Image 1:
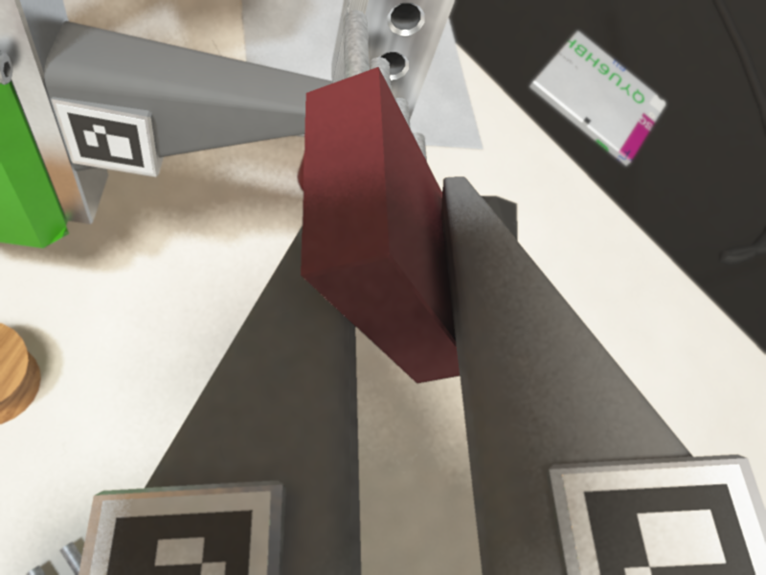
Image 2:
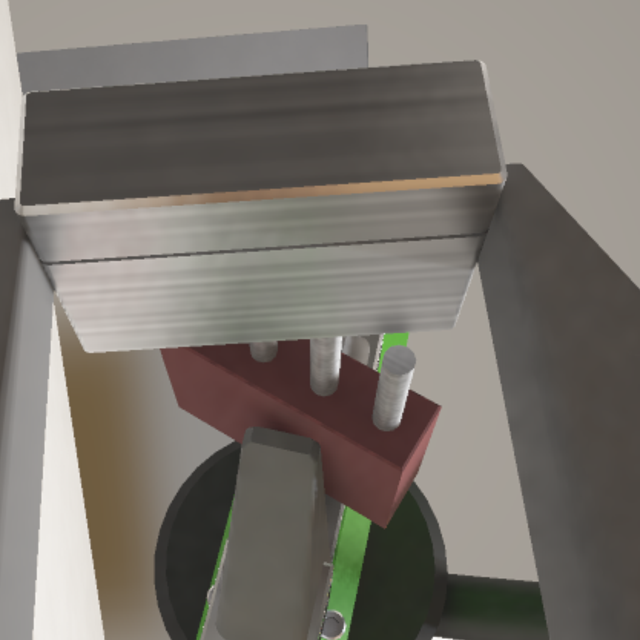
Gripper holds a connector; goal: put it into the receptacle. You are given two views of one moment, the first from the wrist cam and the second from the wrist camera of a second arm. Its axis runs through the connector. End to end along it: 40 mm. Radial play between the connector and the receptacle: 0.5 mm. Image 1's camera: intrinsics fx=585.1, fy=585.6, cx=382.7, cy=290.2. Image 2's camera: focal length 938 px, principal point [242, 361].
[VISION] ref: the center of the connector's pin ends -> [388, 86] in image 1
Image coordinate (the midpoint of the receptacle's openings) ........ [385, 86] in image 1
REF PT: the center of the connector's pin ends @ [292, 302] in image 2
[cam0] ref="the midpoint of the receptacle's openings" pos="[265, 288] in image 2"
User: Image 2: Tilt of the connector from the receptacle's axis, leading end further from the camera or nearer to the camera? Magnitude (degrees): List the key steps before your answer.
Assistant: Leading end at [292, 302]
30 mm back along its center line: [294, 412]
If it were straight, that would be at [293, 411]
The difference has a component of 1.2 px nearer to the camera
At about 7.31 px/mm, that's 1.2 / 7.31 = 0.2 mm
Its tail end leans asin(0.2 / 30) = 0° that way
Answer: 0 deg
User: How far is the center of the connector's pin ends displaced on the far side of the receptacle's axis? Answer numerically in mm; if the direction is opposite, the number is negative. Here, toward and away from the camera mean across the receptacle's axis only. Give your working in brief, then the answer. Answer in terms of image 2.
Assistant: Image 2: leading end at [292, 302], receptacle at [265, 288]
Image 1: leading end at [388, 86], receptacle at [385, 86]
Let g be the gap along the axis, d the offset away from image 2's camera, and s the offset to the right in image 2
s ≈ 2.6 mm
In image 2 it looks 1.5 mm out along the axis: 0.48 g - 0.88 d + 0.03 s = 1.5
In image 1 it looks 0.0 mm out along the axis: 0.67 g + 0.19 d - 0.71 s = 0.0
Solving: g = 2.8 mm, d = -0.1 mm
Answer: -0.1
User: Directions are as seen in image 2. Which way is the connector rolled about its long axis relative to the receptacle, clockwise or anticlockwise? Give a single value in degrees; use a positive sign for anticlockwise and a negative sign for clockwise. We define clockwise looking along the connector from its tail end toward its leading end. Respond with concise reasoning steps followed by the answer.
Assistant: Across its leading end, its midline runs from [180, 243] to [412, 366]
Matched to the receptacle, that would run from [157, 311] to [428, 293]
So it's rolled about 35° anticlockwise
Answer: +35
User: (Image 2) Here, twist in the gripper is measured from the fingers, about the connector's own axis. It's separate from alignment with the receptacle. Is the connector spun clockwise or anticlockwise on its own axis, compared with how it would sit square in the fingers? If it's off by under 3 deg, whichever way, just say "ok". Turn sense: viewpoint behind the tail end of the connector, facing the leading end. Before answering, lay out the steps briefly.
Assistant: Across its leading end, its midline runs from [180, 243] to [412, 366]
Square in the fingers, that would run from [162, 277] to [427, 329]
So it's rolled about 19° anticlockwise
Answer: anticlockwise
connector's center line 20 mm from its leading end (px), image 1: [396, 194]
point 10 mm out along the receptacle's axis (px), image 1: [388, 135]
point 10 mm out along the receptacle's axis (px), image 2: [268, 333]
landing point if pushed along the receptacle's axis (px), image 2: [291, 289]
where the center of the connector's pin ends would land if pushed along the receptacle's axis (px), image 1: [387, 73]
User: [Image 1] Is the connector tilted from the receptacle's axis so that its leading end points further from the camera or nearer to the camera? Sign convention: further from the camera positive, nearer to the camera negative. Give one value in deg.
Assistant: 0
